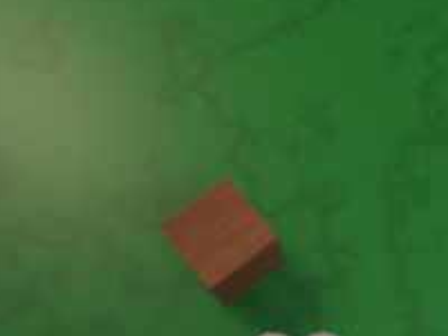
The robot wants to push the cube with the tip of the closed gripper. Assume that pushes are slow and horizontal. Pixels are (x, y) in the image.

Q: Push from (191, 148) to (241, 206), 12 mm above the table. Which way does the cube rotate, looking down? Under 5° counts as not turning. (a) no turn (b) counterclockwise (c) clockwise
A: c
